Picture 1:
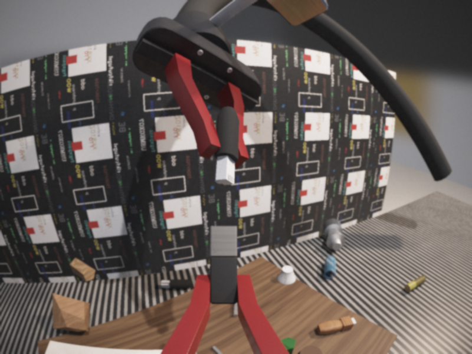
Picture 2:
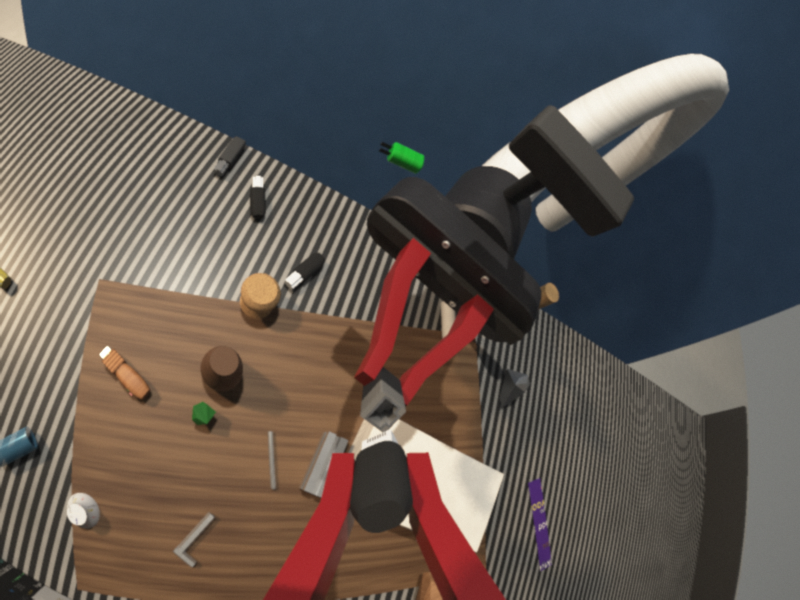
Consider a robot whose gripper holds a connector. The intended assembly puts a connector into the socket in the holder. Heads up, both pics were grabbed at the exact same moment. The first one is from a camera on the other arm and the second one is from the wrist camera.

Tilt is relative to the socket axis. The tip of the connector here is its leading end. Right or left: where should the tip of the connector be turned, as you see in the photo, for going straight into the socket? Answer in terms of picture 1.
right
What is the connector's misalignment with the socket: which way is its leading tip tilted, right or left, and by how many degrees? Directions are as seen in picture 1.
Left, 3 degrees
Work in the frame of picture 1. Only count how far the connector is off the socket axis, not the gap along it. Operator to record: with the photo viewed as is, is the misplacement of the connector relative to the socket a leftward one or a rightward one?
Rightward
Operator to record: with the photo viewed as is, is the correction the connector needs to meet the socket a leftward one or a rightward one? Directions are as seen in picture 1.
Leftward
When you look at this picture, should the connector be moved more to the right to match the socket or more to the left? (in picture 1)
left
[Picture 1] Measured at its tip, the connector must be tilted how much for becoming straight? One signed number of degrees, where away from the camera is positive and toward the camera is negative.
-3°
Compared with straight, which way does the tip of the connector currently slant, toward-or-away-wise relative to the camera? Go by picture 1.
Away from the camera
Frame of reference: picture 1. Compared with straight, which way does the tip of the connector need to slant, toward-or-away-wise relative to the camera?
Toward the camera
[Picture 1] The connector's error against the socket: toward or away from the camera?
Away
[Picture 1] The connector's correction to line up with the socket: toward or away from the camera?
Toward
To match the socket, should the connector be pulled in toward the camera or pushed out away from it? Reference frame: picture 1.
Pulled in
